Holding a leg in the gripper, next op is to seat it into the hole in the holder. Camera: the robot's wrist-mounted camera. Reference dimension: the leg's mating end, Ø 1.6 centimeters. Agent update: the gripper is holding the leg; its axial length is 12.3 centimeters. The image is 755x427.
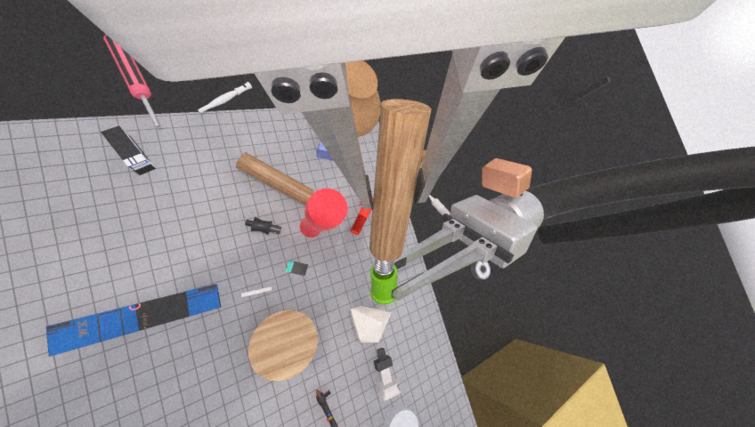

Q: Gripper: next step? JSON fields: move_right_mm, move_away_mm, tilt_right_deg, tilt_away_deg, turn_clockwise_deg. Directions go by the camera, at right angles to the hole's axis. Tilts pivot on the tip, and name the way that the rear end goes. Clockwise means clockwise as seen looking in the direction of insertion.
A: {"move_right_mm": 0.0, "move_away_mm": -1.7, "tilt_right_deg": -7, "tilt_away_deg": 2, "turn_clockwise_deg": 0}
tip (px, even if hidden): [383, 267]
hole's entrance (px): [383, 271]
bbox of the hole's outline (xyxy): [372, 263, 394, 279]
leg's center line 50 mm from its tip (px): [390, 220]
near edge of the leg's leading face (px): [383, 275]
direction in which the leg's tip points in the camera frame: [-0.09, 0.77, 0.63]
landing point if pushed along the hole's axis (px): [383, 269]
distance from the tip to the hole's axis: 1.7 mm
